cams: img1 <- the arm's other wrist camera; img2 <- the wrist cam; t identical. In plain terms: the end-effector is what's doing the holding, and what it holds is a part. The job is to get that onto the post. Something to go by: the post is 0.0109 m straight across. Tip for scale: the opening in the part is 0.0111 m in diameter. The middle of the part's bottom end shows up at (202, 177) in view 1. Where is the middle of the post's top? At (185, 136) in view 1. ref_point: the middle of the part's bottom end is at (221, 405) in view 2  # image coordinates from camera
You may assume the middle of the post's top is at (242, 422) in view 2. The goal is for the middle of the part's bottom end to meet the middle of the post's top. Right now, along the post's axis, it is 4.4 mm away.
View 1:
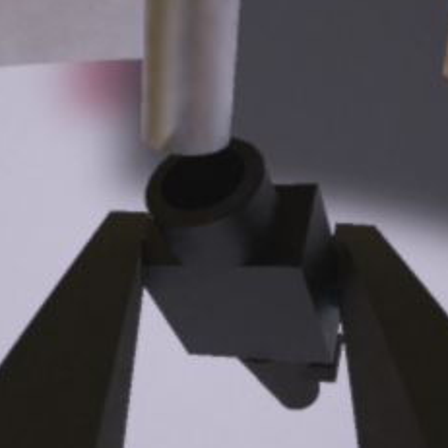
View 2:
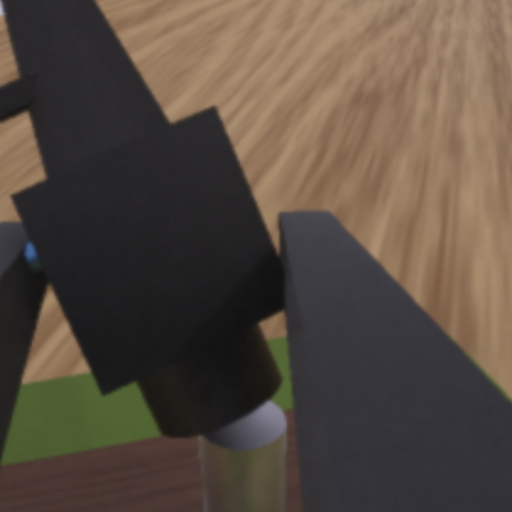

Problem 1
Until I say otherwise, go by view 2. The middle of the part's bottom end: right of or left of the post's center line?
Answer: Left
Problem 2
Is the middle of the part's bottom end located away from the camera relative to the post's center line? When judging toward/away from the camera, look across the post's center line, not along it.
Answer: No
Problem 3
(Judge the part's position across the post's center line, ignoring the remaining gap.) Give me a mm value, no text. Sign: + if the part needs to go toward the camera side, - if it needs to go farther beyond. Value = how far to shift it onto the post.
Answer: -2
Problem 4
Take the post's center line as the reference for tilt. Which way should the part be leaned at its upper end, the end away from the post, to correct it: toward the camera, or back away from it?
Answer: Toward the camera
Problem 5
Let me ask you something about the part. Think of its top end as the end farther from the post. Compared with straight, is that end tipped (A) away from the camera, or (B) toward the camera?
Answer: A
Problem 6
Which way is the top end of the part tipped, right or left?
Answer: It's tipped left.
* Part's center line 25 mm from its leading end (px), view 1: (255, 295)
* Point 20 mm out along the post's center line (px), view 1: (179, 270)
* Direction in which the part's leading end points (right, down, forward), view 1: [-0.33, -0.62, -0.71]
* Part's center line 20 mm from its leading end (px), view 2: (151, 249)
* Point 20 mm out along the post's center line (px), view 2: (237, 277)
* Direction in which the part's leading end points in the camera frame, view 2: [0.39, 0.91, 0.17]
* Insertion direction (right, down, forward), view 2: [0.02, 0.89, 0.45]
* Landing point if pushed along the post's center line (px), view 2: (222, 434)
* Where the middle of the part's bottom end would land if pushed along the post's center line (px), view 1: (204, 145)
